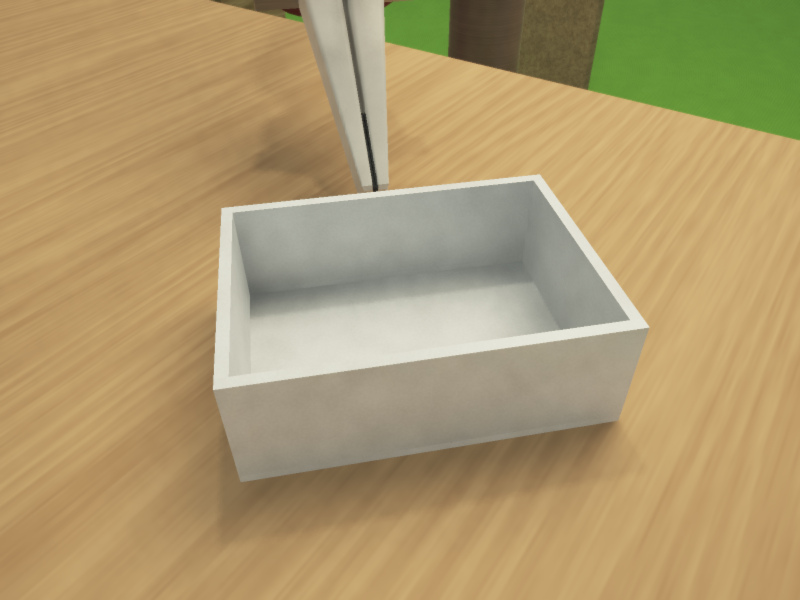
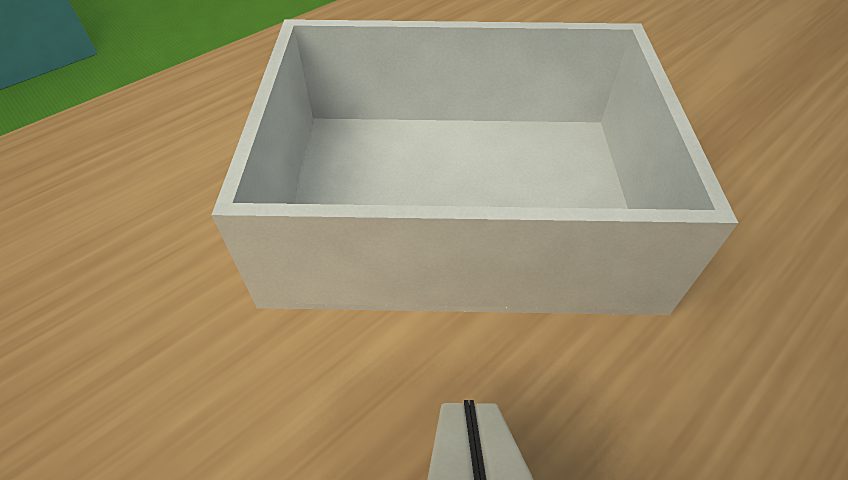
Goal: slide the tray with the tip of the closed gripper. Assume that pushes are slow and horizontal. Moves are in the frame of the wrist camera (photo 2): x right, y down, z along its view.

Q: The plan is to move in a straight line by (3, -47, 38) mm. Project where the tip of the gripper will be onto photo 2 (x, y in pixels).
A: (465, 229)

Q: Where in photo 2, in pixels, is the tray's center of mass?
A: (461, 169)

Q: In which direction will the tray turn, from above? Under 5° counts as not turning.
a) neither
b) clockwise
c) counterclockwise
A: a

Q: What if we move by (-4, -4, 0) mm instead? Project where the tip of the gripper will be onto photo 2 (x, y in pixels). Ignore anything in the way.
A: (448, 414)

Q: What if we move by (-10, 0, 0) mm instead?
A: (425, 433)

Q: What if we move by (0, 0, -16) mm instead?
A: (474, 465)

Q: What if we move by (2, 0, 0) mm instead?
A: (477, 433)

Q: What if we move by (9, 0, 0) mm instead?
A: (508, 433)
